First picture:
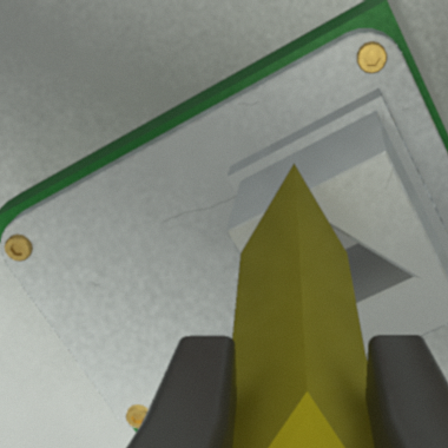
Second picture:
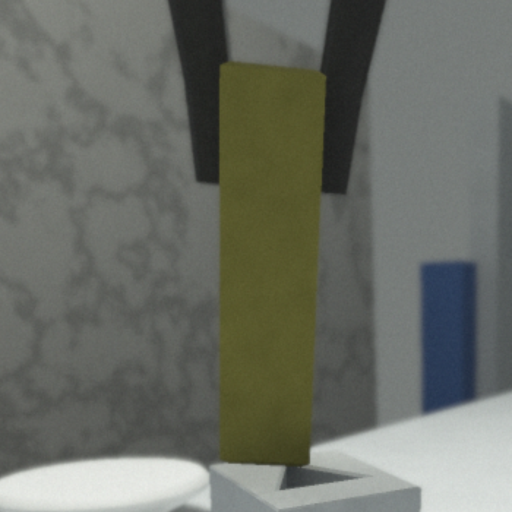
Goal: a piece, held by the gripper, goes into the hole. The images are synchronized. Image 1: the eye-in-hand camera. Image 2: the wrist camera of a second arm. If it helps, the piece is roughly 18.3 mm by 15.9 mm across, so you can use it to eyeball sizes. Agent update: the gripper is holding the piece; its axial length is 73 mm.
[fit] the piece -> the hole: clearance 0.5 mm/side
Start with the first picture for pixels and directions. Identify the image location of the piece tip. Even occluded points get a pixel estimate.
(293, 221)

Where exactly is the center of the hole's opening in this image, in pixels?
(348, 275)

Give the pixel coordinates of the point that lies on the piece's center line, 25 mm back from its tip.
(296, 283)

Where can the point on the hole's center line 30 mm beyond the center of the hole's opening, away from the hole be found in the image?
(353, 357)

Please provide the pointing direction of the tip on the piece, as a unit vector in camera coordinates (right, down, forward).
[0.00, -0.47, 0.88]

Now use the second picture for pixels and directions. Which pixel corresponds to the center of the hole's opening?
(311, 475)

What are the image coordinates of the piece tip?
(266, 459)

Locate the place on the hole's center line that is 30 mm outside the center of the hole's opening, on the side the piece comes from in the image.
(310, 321)

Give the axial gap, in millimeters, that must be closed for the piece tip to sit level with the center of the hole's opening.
0.6 mm

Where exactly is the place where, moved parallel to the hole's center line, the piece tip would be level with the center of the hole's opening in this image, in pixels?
(266, 462)

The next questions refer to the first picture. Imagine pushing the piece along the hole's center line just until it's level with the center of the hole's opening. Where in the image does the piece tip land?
(293, 220)

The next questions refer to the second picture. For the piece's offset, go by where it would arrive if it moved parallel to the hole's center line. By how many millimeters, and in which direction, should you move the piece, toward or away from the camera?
10.4 mm toward the camera

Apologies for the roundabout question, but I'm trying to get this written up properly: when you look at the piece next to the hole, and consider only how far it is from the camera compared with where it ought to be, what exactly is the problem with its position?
It's too far from the camera

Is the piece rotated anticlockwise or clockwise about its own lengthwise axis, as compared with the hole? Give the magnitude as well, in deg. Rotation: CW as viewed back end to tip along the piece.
clockwise, 28°

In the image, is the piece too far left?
Yes

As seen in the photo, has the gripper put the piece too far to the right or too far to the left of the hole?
It has put it too far to the left.

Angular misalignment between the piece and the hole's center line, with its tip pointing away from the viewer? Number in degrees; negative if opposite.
1

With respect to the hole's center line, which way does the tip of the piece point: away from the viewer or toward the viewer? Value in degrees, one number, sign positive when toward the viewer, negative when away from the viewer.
-1

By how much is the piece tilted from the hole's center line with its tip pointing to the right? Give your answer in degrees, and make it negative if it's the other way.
-3

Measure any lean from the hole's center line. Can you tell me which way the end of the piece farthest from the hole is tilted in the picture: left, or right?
Right

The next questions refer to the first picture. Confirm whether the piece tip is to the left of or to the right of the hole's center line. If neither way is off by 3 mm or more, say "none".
left

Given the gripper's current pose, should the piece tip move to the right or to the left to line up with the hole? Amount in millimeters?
right, 9.5 mm
